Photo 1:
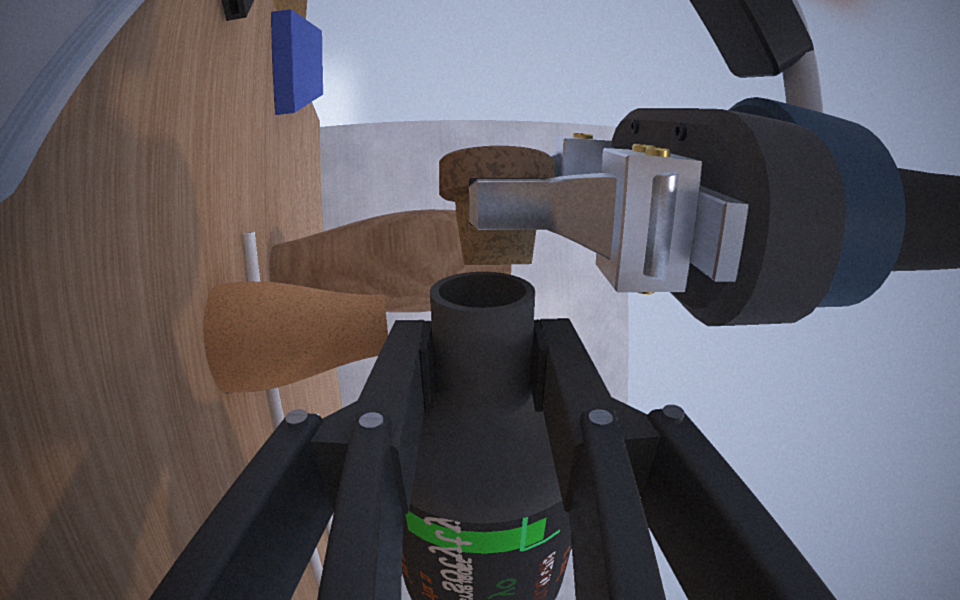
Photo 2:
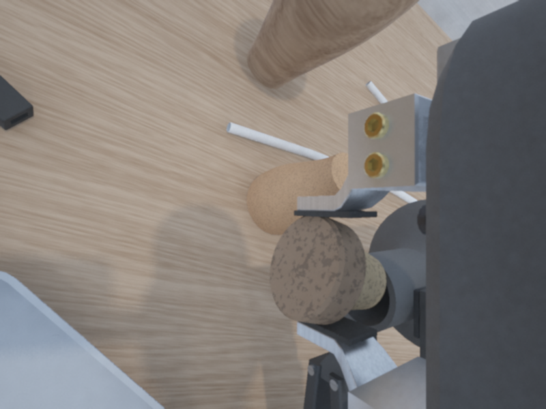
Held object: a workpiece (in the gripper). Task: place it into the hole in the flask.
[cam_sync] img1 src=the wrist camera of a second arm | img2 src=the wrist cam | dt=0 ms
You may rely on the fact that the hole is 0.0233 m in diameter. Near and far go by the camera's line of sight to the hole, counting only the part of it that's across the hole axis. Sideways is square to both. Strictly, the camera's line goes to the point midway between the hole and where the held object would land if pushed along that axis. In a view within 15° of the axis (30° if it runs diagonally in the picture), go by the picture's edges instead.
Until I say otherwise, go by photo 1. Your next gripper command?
Swing the workpiece's back end 18.2° nearer to the camera, pivoting on its leading end. Move the workpiece 4 mm to the left and 6 mm nearer to the camera. Then guide it straight in.
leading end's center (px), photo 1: [497, 264]
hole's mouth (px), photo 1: [482, 289]
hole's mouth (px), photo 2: [362, 293]
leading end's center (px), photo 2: [362, 281]
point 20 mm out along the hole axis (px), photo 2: [322, 302]
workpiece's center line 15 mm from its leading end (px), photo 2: [333, 273]
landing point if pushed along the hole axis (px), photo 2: [372, 279]
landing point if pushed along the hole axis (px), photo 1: [497, 281]
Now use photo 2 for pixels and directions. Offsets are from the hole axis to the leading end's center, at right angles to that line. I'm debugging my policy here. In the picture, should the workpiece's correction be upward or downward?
Downward
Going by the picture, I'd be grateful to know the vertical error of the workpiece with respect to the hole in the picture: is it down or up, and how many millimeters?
Up, 4 mm
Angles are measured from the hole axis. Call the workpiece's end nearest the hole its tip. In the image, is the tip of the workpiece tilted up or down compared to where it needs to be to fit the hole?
down
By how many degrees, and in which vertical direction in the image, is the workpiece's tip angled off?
16.9° down
